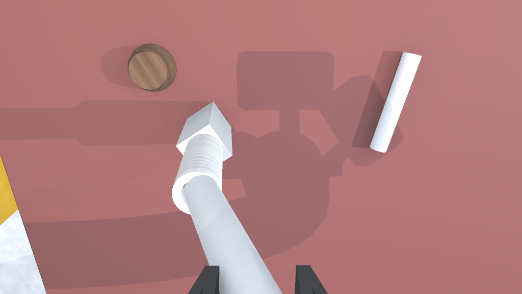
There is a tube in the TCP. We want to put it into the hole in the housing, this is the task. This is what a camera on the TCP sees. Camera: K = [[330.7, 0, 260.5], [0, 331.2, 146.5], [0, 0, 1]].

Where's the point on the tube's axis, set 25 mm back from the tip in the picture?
[217, 225]

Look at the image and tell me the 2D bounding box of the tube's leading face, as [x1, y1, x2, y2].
[183, 175, 217, 205]

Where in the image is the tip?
[200, 190]

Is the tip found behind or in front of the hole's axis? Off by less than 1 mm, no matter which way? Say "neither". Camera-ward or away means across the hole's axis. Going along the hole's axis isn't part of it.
In front

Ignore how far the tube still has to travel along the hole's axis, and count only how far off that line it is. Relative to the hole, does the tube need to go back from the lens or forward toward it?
Back from the lens, 13 mm.

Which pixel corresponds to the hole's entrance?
[196, 194]

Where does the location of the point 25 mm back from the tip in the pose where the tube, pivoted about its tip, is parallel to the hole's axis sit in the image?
[195, 227]

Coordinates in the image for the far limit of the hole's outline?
[194, 208]

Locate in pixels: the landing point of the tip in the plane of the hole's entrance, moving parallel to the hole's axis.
[204, 169]

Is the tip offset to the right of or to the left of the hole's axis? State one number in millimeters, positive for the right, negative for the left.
1

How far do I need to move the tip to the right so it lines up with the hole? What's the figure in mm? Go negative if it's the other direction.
-1

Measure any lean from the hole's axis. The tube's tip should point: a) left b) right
b

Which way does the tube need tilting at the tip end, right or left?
Right

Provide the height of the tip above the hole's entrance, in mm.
20

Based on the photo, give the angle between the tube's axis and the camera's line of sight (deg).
30.0
